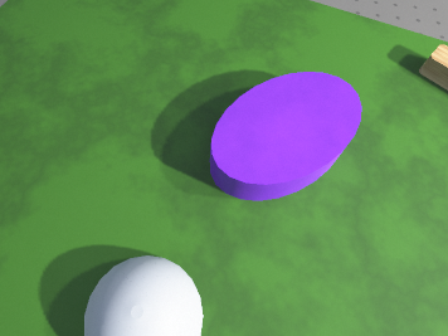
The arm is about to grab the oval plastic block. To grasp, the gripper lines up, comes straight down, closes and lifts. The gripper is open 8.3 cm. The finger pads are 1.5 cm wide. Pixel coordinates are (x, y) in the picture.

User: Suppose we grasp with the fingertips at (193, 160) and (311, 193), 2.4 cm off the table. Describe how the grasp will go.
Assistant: It slips out as the fingers close.
